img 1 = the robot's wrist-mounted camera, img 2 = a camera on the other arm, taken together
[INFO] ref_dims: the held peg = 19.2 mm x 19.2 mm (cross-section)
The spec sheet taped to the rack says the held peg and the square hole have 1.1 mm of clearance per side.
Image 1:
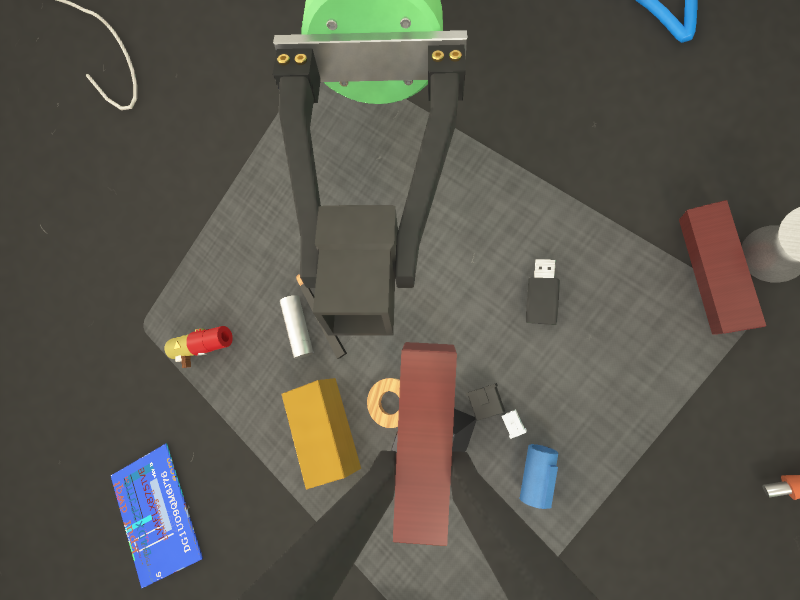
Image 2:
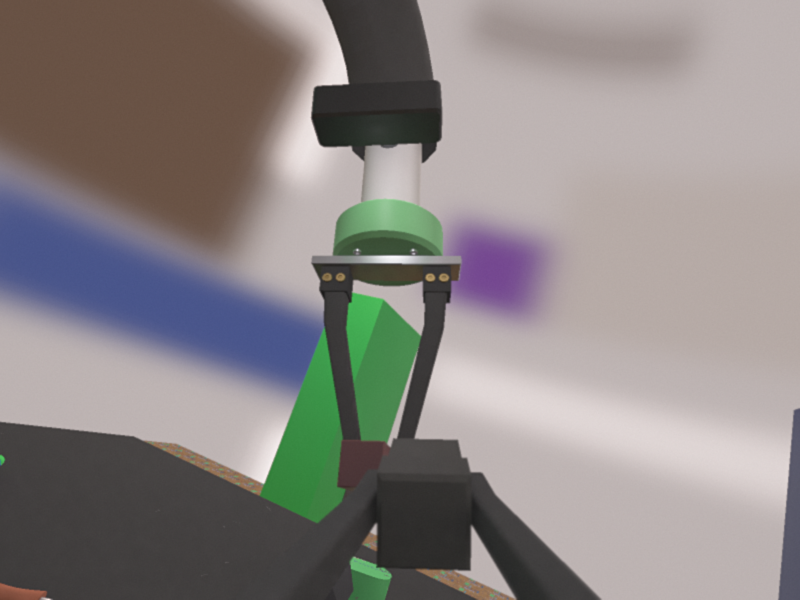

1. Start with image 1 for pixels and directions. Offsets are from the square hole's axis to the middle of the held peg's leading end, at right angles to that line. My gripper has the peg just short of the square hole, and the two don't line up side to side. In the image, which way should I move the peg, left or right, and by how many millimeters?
Left, 27.5 mm
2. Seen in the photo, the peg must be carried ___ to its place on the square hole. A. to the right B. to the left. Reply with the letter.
B
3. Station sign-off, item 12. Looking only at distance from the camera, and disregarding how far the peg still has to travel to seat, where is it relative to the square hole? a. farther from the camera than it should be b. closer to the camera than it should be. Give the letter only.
b
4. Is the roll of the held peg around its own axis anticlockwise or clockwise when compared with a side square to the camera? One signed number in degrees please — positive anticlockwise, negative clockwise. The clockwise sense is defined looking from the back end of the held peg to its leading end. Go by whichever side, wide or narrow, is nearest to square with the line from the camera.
0
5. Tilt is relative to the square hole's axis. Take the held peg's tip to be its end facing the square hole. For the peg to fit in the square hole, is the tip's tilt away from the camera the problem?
No
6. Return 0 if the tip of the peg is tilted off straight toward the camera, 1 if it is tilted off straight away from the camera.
0
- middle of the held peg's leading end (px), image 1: x=429, y=346
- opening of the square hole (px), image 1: x=355, y=324
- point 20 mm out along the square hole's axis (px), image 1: x=352, y=377
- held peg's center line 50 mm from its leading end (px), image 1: x=422, y=480
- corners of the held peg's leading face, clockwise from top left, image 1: x=406, y=342, x=453, y=344, x=455, y=352, x=402, y=349
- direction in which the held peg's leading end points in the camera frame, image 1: [0.05, -1.00, -0.04]
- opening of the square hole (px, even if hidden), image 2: x=425, y=471
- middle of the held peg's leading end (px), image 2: x=360, y=463
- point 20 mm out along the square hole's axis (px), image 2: x=425, y=455
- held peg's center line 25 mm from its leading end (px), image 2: x=370, y=469
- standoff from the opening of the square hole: 8.4 mm
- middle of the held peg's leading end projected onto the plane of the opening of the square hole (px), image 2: x=357, y=470
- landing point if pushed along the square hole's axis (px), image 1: x=429, y=325
